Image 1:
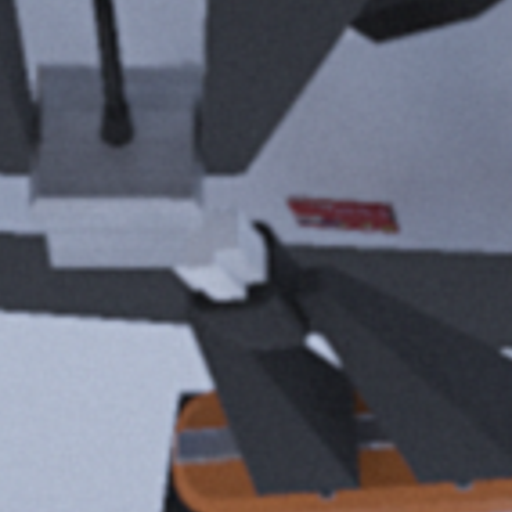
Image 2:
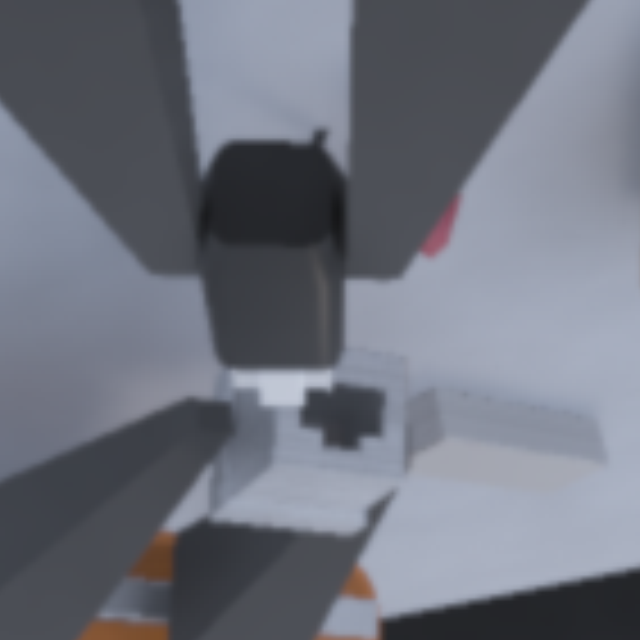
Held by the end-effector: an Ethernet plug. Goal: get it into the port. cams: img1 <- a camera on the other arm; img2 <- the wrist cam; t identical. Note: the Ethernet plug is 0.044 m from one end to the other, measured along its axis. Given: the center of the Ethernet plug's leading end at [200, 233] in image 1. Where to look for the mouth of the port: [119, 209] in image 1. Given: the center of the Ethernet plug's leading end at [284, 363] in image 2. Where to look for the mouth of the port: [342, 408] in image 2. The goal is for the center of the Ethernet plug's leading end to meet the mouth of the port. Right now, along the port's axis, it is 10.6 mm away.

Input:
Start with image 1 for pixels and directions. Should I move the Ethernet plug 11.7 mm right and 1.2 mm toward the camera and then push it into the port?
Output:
Not yet. That move goes the wrong way. Tilt the Ethernet plug's rear end 21° left and 2° toward the camera, pivoting on its tip. Move the Ethernet plug 11.7 mm left and 1.2 mm toward the camera. Then push it straight in.
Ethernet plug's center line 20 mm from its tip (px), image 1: [239, 275]
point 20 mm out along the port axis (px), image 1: [121, 260]
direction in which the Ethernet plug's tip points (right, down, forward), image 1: [-0.34, -0.39, -0.86]
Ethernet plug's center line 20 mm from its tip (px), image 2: [279, 295]
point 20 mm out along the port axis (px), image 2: [404, 357]
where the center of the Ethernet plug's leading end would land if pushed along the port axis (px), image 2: [255, 390]
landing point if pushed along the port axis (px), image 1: [203, 205]
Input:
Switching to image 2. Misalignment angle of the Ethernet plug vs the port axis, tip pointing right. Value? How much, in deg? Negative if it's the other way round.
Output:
21
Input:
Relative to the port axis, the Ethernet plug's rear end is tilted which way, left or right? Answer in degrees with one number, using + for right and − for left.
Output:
-21
